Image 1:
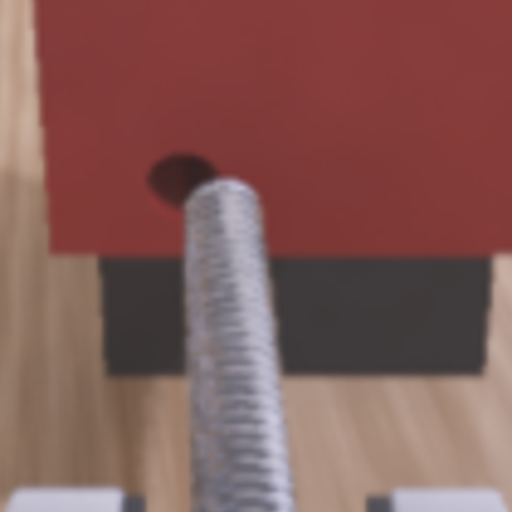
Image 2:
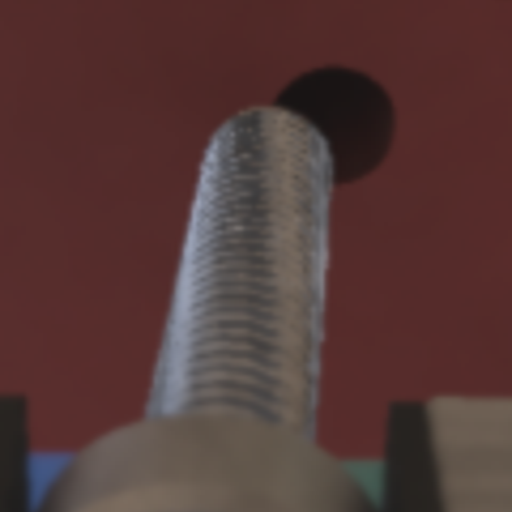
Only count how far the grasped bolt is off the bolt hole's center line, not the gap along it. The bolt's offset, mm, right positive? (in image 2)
-5 mm

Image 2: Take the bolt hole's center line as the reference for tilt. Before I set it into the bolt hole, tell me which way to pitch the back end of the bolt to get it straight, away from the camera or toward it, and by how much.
Away from the camera by 3°

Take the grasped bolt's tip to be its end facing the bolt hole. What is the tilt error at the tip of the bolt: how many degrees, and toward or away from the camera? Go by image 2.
3° away from the camera

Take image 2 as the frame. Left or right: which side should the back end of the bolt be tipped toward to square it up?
Right
